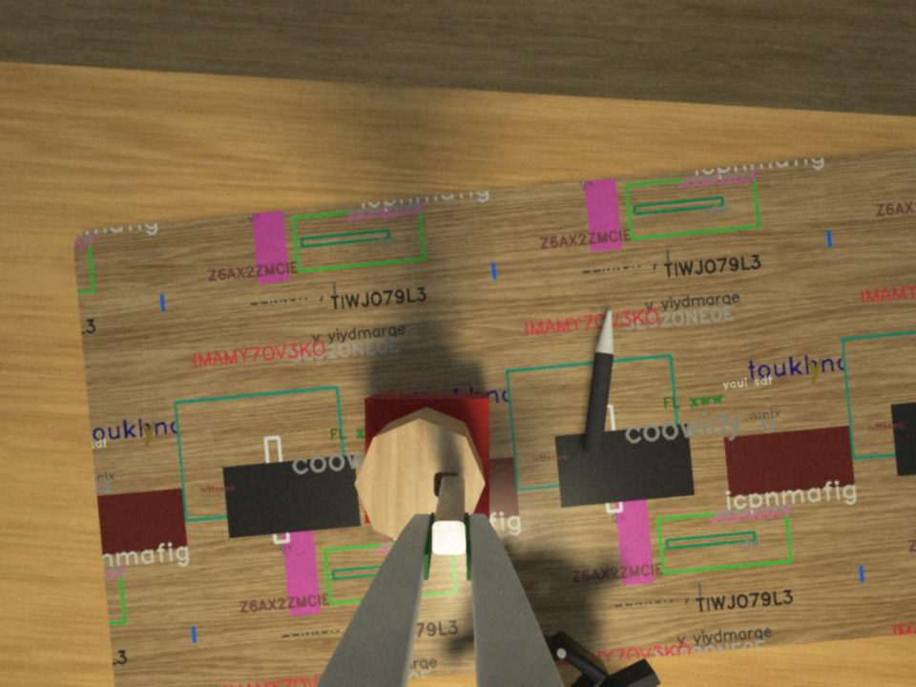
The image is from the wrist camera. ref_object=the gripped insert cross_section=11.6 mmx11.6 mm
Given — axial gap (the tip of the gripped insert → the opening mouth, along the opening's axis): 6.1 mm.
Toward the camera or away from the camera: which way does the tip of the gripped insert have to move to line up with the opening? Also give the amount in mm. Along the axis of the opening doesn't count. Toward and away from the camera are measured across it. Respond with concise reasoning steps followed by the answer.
Leading end at x=453, y=488, opening at x=446, y=484
Gap along the axis ≈ 6.1 mm
Pushed straight in, it lands at x=453, y=484
Its miss has a component of 1.2 px toward the camera
Scale that way ≈ 2.0 px/mm
Offset = 1.2 / 2.0 = 0.6 mm
So: away, 0.6 mm
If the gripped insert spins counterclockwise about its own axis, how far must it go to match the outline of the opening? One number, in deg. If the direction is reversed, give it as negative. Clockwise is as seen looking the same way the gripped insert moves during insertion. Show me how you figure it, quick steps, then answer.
Across its leading end, its midline runs from x=441, y=487 to x=465, y=488
Matched to the opening, that would run from x=441, y=488 to x=465, y=488
So it's rolled about 0°
So: 0
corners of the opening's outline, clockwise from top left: x=433, y=472, x=458, y=472, x=458, y=497, x=433, y=497
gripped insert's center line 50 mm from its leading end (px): x=449, y=528
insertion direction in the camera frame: [0.01, 0.00, 1.00]
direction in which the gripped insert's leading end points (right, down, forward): [0.02, 0.00, 1.00]
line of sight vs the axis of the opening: 17 deg
